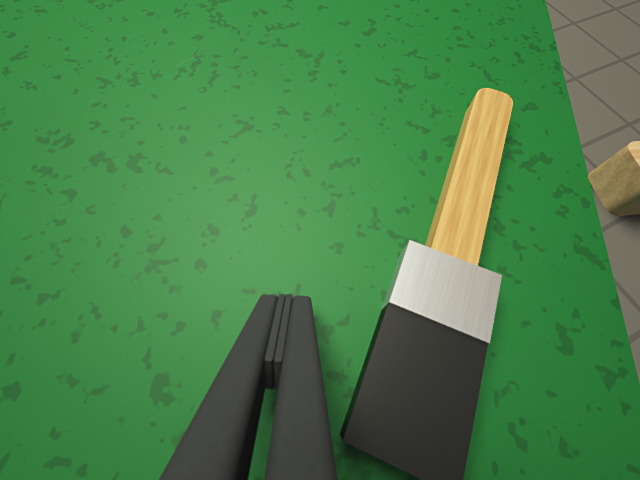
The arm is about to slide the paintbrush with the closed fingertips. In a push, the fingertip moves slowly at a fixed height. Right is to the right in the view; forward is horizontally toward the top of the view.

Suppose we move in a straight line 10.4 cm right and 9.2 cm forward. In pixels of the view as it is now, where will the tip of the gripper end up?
[502, 123]

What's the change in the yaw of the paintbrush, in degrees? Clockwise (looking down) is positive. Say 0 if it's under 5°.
12

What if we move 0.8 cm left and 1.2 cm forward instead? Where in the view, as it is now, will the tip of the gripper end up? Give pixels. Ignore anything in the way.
[267, 275]

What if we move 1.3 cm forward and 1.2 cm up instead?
[285, 261]
